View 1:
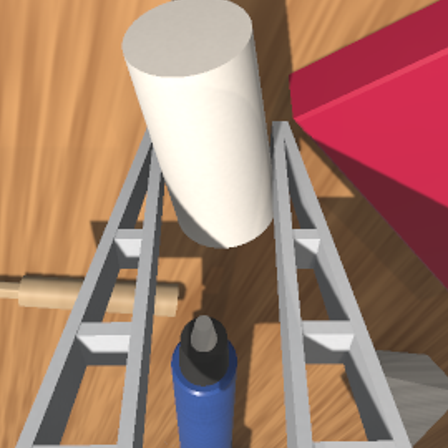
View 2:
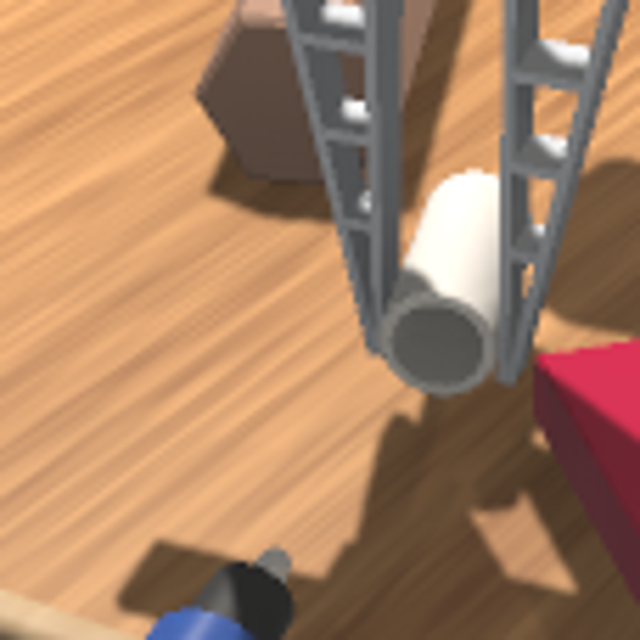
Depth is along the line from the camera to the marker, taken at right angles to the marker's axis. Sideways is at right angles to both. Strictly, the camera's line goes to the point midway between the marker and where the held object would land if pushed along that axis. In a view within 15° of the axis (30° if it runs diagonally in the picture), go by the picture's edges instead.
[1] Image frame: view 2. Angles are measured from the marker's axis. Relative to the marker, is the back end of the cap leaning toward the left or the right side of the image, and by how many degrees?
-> Toward the left side, 7.3 degrees
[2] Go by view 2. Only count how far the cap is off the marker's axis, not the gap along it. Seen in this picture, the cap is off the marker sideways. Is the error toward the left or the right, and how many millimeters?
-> Toward the right, 3 mm
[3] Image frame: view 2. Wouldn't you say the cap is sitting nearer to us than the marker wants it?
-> Yes
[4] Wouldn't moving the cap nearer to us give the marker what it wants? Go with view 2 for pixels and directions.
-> No
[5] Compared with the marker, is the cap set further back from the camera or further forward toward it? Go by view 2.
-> Further forward
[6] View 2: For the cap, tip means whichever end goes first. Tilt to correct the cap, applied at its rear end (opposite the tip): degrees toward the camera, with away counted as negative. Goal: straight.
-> 5.7°
